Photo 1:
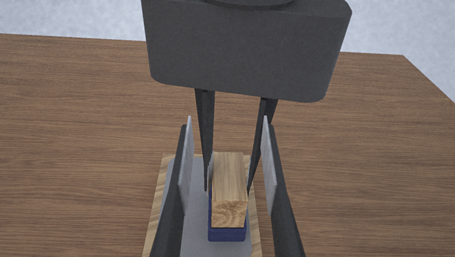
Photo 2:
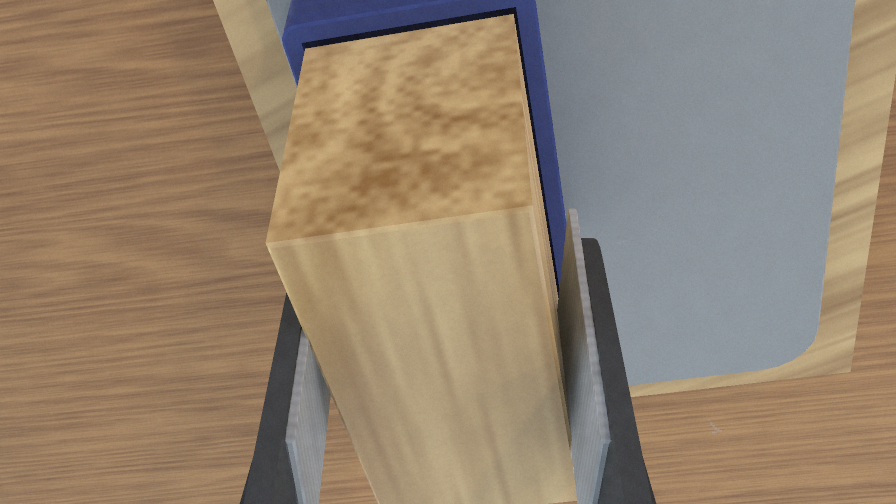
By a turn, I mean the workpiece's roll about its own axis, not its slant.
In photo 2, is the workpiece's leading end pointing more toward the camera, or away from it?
Away

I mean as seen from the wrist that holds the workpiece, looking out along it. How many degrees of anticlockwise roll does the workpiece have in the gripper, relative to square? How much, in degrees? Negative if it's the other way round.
10.6

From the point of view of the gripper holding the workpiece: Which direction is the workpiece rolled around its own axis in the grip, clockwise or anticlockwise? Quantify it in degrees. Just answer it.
Anticlockwise, 10.6 degrees

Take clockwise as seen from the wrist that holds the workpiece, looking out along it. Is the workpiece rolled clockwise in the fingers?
No

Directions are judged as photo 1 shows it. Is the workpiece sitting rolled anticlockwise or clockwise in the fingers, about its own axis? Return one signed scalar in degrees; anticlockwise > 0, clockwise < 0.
10.6
